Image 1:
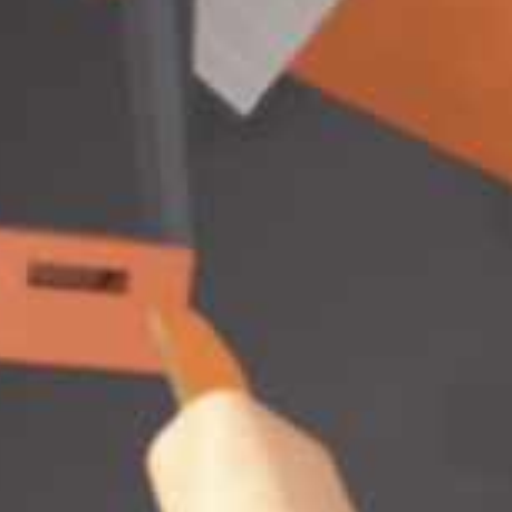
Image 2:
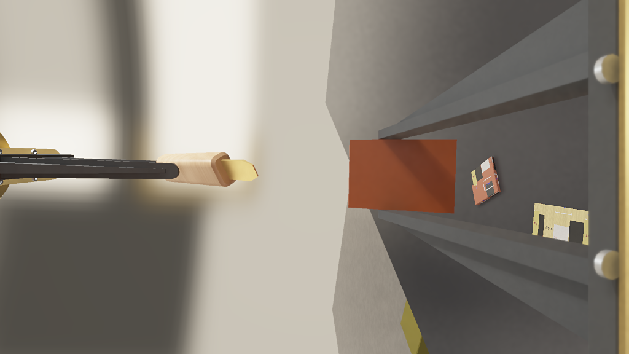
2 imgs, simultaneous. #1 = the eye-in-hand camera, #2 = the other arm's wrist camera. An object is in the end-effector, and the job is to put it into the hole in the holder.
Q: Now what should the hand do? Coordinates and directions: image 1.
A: Swing the object's tail end 27° up in the image, pivoting on its tip. Roll it 28° counterclockwise, as seen from its tail end. Then push it straight in.
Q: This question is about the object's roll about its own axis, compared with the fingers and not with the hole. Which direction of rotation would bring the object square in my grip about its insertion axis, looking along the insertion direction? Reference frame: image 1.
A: Counterclockwise
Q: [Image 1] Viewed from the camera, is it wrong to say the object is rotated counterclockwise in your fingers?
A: Yes
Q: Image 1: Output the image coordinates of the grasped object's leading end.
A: x=181, y=307
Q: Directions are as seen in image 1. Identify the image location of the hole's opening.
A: x=78, y=278
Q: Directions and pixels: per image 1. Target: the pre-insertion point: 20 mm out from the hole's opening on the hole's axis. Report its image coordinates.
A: x=111, y=287
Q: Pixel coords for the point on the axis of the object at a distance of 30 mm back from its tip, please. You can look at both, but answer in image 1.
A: x=235, y=453
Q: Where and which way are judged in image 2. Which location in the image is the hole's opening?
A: x=350, y=173
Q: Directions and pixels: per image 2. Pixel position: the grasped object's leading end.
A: x=255, y=170
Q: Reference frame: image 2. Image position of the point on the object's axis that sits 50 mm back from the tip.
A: x=210, y=169
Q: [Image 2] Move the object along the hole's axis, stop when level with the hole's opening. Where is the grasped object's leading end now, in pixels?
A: x=350, y=173
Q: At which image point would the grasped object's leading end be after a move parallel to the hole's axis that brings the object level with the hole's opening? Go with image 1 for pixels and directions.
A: x=78, y=280
